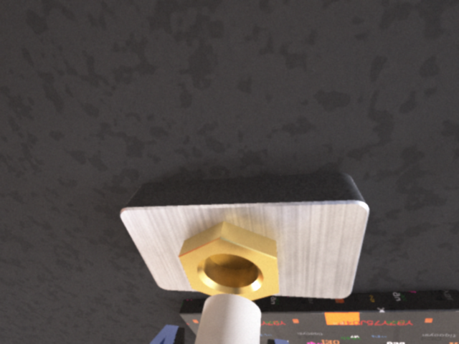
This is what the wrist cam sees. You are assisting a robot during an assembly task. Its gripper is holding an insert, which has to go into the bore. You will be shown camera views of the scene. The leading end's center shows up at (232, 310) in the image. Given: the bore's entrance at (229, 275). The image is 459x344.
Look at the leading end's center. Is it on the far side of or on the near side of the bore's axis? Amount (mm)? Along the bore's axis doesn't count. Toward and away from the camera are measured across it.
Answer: Near side, 6.0 mm
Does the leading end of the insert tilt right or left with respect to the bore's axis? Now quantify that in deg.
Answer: Right, 1.4 degrees
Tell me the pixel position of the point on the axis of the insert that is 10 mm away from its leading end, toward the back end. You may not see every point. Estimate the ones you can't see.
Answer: (227, 342)
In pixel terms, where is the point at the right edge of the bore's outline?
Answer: (258, 280)
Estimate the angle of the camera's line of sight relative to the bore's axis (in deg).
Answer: 57.6 degrees
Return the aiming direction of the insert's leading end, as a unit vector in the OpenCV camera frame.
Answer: [0.17, -0.53, 0.83]
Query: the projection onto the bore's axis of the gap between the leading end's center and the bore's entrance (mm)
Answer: 16.7 mm
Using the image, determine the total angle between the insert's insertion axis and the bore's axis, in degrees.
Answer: 1.7 degrees
